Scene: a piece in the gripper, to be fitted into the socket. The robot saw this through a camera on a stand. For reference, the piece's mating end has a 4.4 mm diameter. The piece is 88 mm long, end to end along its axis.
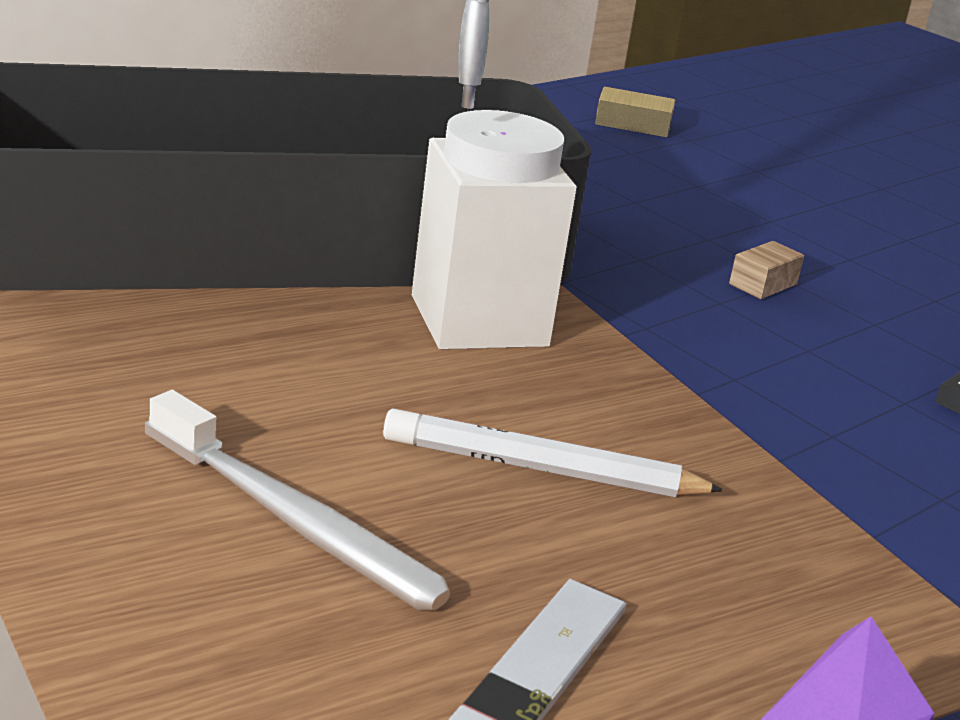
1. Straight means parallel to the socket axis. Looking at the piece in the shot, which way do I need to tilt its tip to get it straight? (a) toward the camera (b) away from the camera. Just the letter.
b
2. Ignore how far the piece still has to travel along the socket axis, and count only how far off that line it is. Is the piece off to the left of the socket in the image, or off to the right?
It's off to the left.
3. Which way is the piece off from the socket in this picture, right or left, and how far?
Left, 8.7 mm
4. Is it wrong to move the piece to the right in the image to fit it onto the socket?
No
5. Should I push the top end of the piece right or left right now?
Right
